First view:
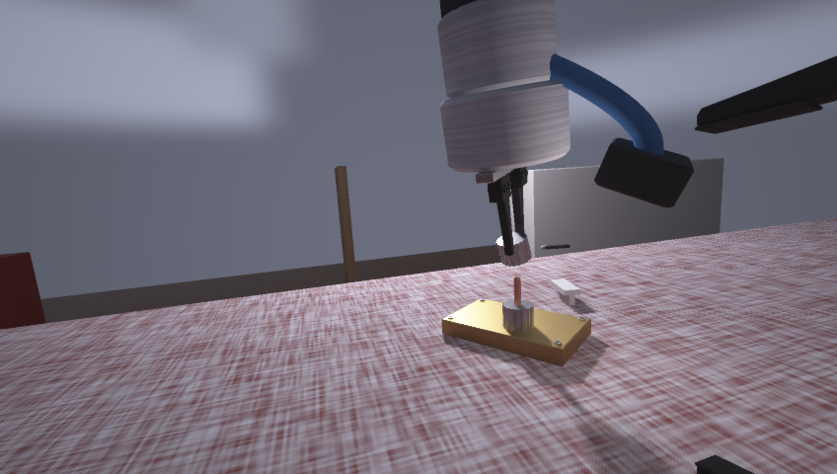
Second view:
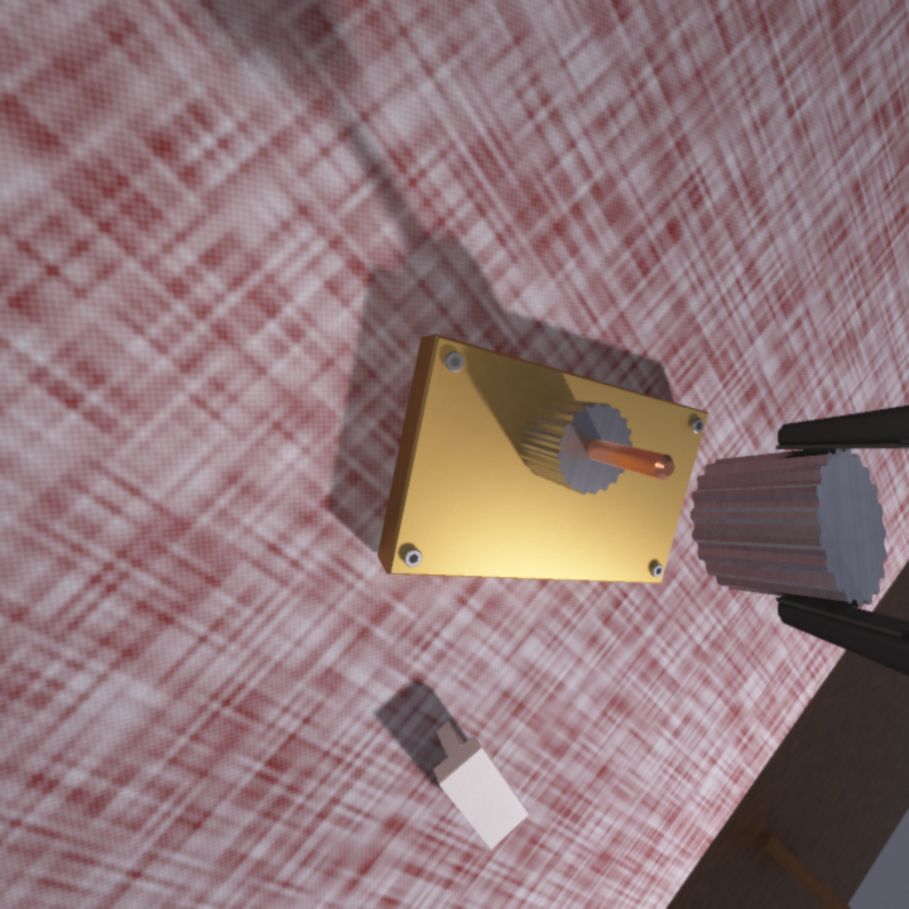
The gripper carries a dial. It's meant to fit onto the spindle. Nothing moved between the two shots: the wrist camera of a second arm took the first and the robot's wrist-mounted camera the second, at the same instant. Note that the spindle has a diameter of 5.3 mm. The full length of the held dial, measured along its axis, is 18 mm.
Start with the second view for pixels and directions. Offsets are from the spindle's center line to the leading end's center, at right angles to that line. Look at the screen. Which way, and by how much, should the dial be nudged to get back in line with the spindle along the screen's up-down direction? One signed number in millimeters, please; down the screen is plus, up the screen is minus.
-6.6 mm
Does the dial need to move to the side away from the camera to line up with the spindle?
No
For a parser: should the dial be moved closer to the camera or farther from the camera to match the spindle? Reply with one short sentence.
It should be moved closer to the camera.
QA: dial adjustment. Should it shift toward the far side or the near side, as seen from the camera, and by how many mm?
Near side, 4.1 mm
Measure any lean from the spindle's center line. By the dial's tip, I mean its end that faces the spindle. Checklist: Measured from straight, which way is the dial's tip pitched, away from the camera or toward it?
The tip is pitched 2° toward the camera.
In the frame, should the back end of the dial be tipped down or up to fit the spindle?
down
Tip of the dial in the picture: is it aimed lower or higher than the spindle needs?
lower
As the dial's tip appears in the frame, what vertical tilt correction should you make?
Tip tilted up
